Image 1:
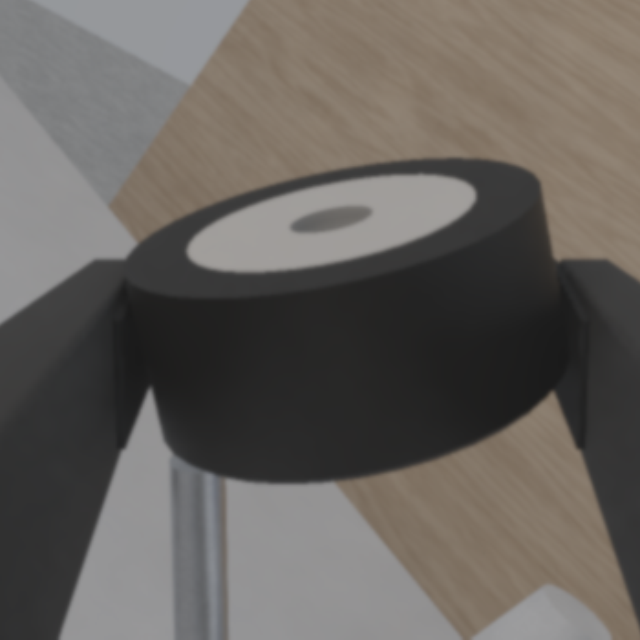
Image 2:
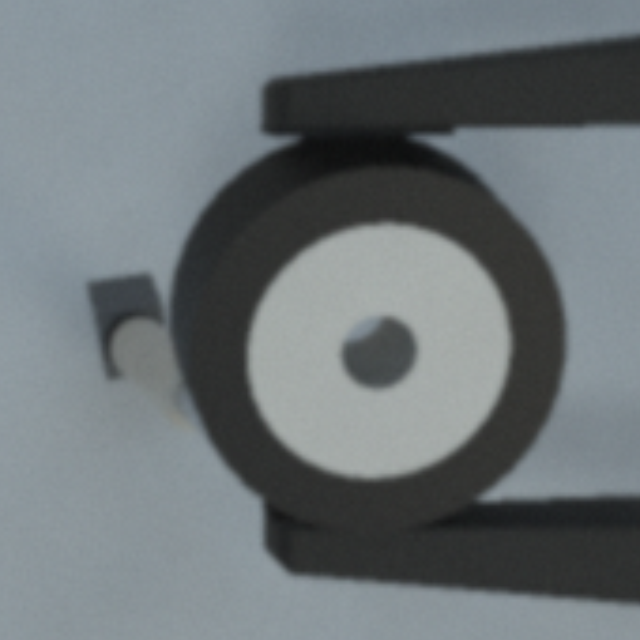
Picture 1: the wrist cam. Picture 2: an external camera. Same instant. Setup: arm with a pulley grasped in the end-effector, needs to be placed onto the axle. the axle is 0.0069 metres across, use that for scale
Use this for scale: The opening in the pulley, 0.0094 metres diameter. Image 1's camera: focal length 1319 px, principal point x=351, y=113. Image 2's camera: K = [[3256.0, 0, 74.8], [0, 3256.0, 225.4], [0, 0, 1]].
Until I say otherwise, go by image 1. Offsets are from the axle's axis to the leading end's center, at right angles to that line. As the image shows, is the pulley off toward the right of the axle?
Yes
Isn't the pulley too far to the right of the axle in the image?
Yes
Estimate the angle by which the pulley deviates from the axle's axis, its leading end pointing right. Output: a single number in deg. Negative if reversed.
11
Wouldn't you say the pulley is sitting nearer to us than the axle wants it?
Yes
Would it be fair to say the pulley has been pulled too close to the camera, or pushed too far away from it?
pulled
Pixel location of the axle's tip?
x=197, y=459
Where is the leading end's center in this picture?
x=365, y=385
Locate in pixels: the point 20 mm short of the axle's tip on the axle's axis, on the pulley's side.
x=193, y=303
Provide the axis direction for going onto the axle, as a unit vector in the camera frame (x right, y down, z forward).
[0.00, 0.98, 0.19]
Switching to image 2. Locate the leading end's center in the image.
x=349, y=305
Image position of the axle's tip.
x=255, y=451
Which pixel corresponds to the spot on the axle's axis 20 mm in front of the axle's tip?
x=280, y=474
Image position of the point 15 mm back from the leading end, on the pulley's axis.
x=371, y=340
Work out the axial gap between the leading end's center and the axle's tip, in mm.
14 mm
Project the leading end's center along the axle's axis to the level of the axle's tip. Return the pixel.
x=329, y=295
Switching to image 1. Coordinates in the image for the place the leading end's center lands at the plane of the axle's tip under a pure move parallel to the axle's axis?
x=365, y=498
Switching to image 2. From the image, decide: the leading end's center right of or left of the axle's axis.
Right
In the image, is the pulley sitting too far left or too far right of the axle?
Right
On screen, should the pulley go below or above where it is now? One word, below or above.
below
